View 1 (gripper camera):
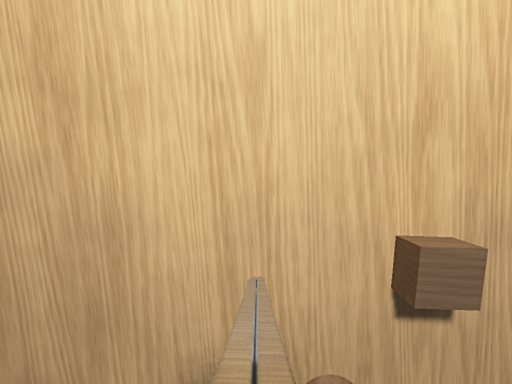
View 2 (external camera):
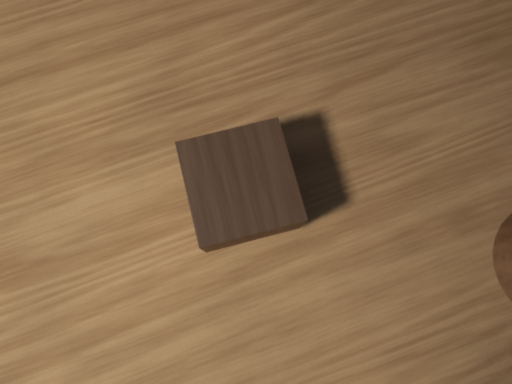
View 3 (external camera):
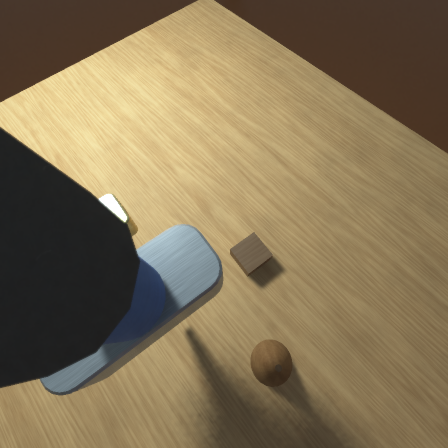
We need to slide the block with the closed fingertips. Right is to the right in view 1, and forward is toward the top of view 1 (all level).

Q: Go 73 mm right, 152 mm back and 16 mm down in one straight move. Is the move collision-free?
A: No.
